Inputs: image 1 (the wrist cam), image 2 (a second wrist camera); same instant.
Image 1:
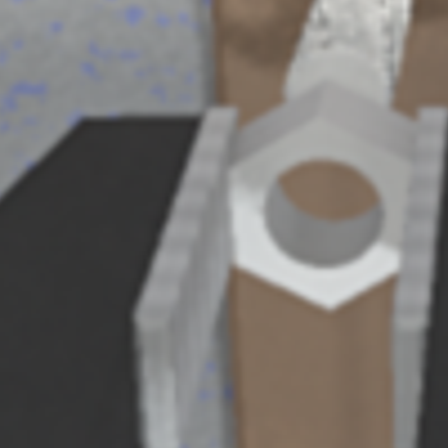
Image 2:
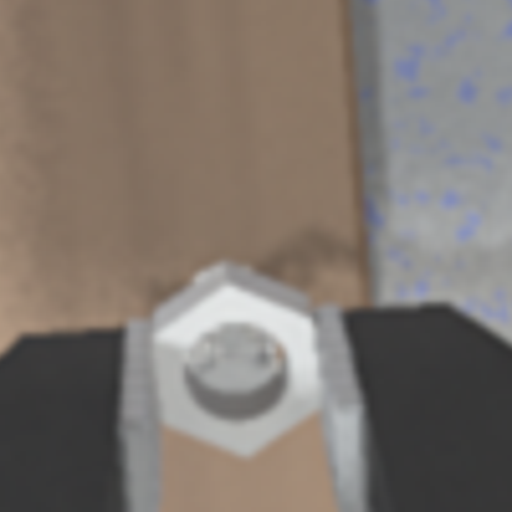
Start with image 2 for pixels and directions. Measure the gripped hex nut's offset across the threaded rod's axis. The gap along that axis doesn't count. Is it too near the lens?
Yes
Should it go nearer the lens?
No
